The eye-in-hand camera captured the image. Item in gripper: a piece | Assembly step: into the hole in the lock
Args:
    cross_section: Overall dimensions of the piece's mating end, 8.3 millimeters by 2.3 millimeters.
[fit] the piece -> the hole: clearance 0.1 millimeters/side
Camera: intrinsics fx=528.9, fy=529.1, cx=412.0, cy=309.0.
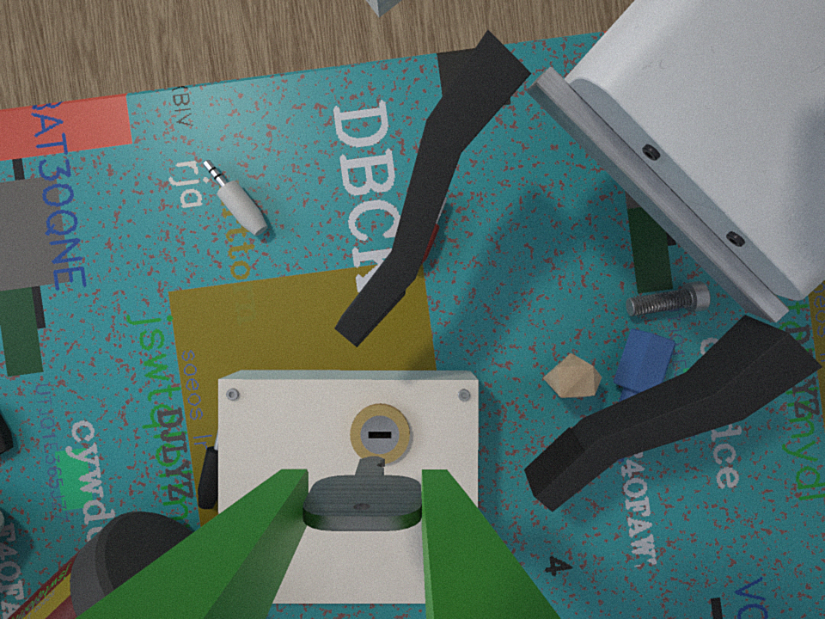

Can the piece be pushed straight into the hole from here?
Yes. It's lined up and straight, so push it straight in.
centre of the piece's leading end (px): (374, 459)
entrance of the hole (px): (379, 434)
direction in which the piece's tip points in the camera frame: [0.00, -0.01, 1.00]
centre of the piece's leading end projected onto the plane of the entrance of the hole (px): (379, 434)
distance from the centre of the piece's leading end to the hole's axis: 0.1 mm
